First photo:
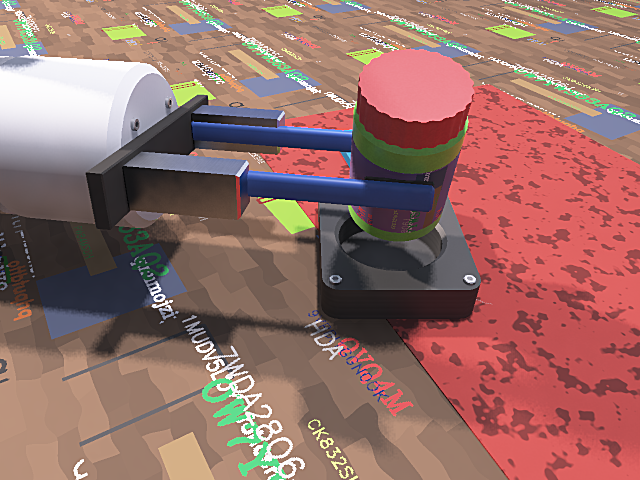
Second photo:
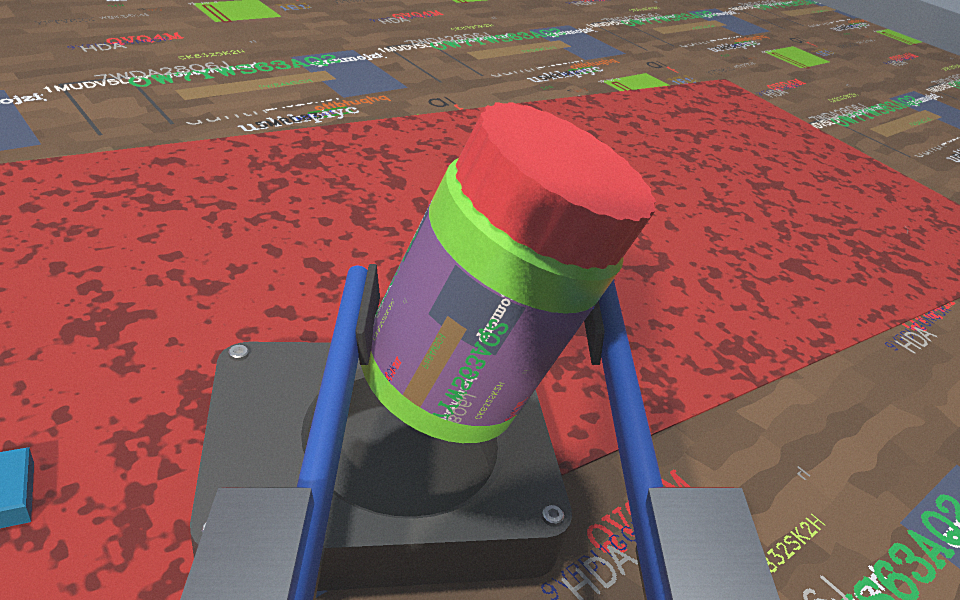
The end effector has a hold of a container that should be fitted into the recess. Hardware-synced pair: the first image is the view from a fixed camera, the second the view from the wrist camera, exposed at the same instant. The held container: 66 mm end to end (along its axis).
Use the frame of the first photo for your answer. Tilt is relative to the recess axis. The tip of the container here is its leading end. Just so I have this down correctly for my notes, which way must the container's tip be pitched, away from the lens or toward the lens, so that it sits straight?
Toward
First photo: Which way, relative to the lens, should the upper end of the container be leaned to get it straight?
Away from the lens
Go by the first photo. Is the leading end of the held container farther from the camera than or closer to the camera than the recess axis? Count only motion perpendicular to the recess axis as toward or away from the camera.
Closer
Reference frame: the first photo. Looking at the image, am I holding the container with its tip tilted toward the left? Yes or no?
Yes
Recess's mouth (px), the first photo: (390, 234)
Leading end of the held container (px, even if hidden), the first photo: (394, 206)
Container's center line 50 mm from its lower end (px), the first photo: (409, 119)
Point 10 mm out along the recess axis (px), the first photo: (392, 217)
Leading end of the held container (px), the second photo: (437, 380)
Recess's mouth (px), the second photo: (406, 432)
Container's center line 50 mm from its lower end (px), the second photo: (532, 222)
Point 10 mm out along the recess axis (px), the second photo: (409, 405)
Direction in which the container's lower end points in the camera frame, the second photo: [-0.43, 0.72, 0.54]
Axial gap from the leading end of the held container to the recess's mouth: 20.0 mm
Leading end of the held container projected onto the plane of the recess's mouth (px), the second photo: (428, 435)
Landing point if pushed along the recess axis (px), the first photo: (389, 241)
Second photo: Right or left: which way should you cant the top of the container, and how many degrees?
Left, 16.7 degrees
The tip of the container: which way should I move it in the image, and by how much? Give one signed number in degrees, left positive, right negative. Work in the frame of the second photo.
-16.7°
